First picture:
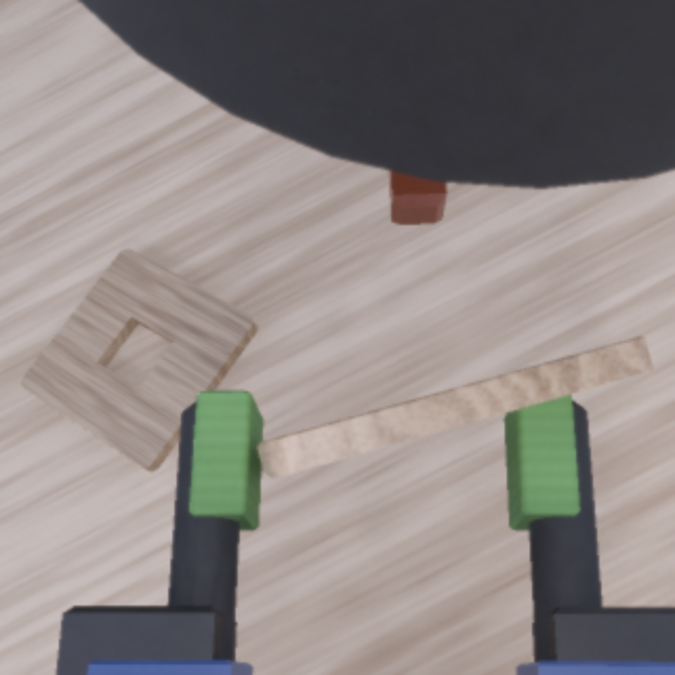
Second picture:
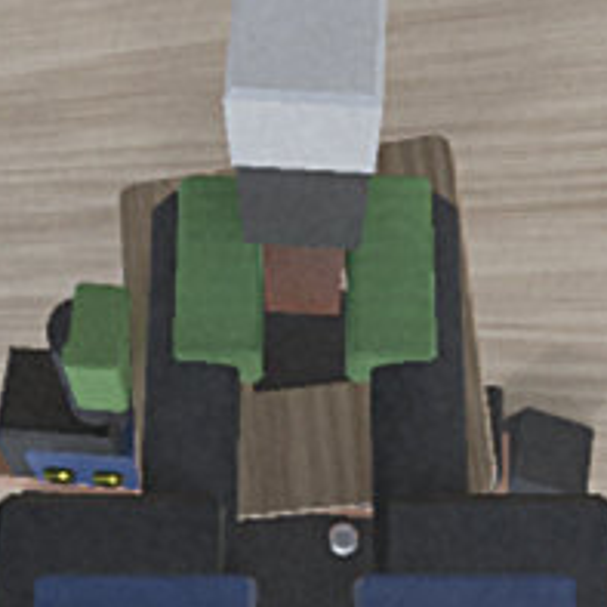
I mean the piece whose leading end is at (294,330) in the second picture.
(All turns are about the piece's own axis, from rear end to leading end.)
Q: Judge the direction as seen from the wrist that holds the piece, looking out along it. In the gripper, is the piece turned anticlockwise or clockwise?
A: clockwise

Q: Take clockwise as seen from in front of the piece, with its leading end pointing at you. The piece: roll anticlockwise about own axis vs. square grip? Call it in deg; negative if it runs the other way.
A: 11

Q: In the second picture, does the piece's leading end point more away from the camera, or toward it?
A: toward

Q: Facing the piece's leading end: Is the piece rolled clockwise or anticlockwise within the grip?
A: anticlockwise
